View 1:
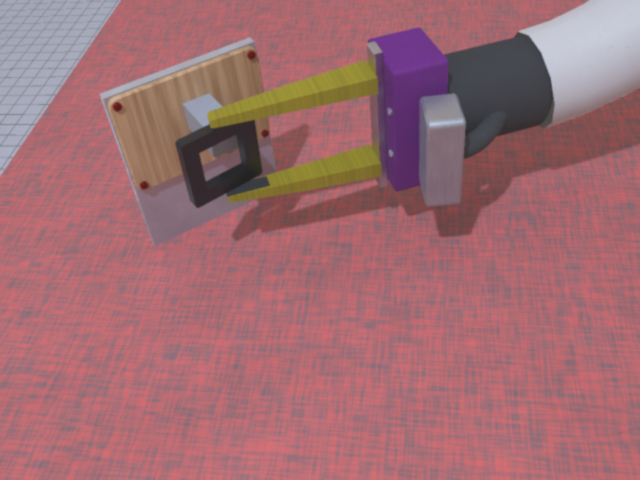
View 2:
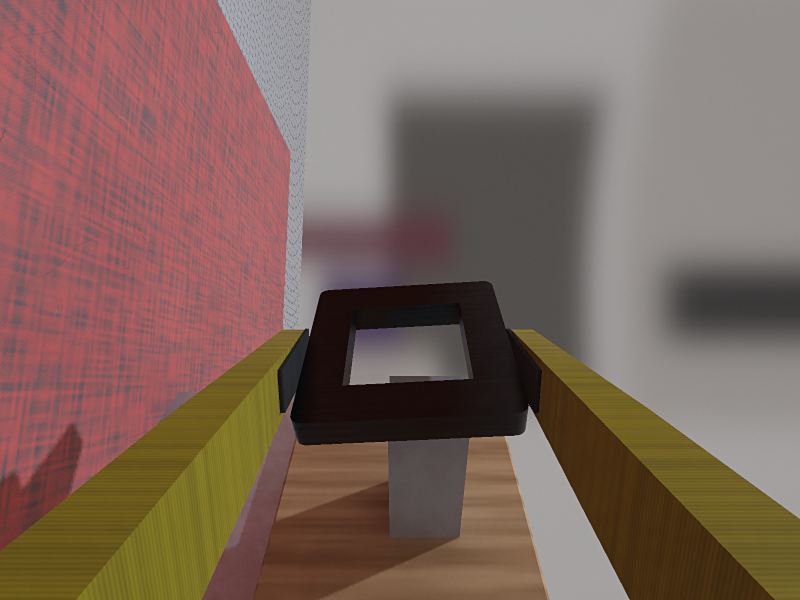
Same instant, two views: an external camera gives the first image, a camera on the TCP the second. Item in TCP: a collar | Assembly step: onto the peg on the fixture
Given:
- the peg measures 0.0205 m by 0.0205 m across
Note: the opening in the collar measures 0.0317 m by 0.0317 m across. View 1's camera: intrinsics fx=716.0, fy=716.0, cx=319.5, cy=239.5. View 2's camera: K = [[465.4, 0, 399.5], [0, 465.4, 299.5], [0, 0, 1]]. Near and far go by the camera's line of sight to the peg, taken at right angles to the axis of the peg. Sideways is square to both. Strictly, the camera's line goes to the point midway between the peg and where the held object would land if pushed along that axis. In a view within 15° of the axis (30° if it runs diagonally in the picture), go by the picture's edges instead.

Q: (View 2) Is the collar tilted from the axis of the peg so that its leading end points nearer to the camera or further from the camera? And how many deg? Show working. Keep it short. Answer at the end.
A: If it were straight, the collar would be seen about 53° from end-on
It's seen about 48° from end-on
Its tail end leans 53 - 48 = 5° nearer to the camera, so its leading end points further from the camera
So: further, 5 degrees
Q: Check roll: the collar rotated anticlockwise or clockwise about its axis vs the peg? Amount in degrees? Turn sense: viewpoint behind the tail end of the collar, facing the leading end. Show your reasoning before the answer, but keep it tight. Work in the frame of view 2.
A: Across its leading end, its midline runs from x=312, y=367 to x=505, y=357
Matched to the peg, that would run from x=312, y=367 to x=505, y=357
So it's rolled about 0°
So: 0 degrees
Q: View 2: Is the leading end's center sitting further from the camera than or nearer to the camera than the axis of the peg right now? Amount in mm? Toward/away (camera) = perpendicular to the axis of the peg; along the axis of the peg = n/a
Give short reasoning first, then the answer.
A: View 2: leading end at x=408, y=362, peg at x=427, y=400
View 1: leading end at x=217, y=155, peg at x=225, y=139
Let g be the gap along the axis, d the offset away from view 2's camera, and s the offset to the right in view 2
s ≈ -5.3 mm
In view 2 it looks 10.1 mm out along the axis: 0.75 g + 0.66 d + 0.02 s = 10.1
In view 1 it looks 3.8 mm out along the axis: 0.63 g - 0.36 d - 0.69 s = 3.8
Solving: g = 5.5 mm, d = 9.2 mm
So: further, 9.2 mm
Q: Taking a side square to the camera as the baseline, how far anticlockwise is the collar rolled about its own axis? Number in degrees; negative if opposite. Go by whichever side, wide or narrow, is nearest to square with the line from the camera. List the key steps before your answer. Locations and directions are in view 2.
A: Across its leading end, its midline runs from x=312, y=367 to x=505, y=357
Square to the camera, that would run from x=312, y=369 to x=505, y=354
So it's rolled about 2° clockwise
So: -2
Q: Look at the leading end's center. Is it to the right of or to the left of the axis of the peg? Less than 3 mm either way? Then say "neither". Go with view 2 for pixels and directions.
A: left
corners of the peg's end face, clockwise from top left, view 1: x=208, y=133, x=236, y=121, x=241, y=146, x=215, y=157
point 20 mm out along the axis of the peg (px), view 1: x=239, y=154
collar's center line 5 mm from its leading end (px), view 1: x=221, y=158
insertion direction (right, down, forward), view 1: [-0.52, -0.56, 0.64]
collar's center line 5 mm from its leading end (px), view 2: x=407, y=348
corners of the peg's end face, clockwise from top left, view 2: x=389, y=376, x=461, y=376, x=470, y=428, x=387, y=428
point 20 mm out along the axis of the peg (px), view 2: x=429, y=337
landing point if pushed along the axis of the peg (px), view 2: x=408, y=377
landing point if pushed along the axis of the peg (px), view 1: x=214, y=151
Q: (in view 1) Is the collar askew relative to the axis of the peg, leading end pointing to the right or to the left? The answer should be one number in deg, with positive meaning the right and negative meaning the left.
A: -4
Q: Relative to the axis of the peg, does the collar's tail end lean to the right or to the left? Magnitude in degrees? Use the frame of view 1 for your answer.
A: right, 4 degrees
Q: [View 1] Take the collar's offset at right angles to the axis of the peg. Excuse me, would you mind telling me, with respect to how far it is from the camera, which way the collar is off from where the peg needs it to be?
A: Too far from the camera
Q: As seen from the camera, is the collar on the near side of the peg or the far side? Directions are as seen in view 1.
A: far
